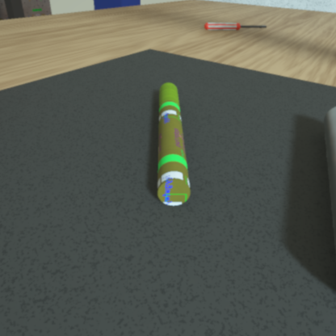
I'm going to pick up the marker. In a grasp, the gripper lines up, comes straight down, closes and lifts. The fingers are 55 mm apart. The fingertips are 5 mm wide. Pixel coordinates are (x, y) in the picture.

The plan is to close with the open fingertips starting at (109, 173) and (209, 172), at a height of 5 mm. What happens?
It's held firmly, and lifts cleanly.
